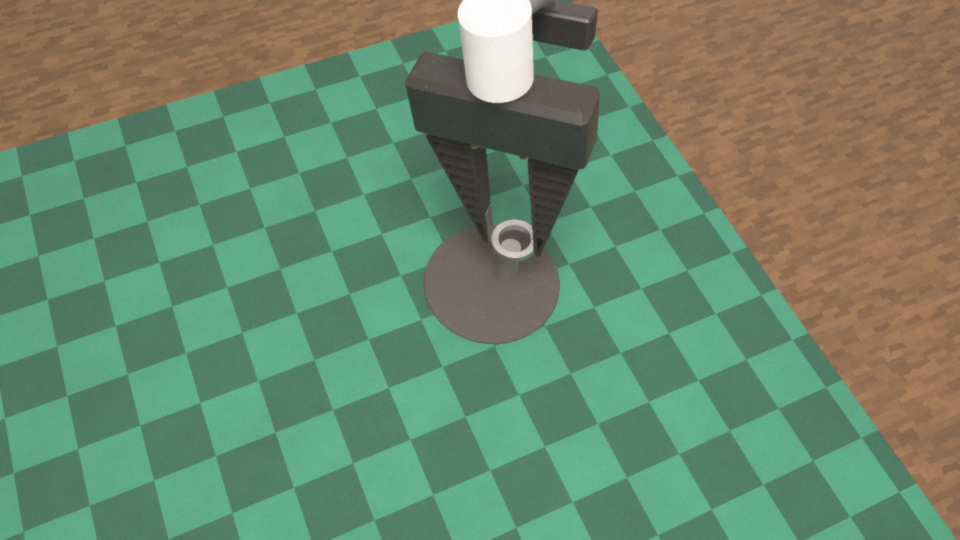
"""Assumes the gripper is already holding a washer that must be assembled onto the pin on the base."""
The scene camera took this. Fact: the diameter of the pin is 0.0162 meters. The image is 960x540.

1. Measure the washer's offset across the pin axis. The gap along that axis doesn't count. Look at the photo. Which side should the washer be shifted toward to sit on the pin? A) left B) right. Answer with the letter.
A
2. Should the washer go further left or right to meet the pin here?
left
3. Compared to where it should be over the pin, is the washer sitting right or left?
right
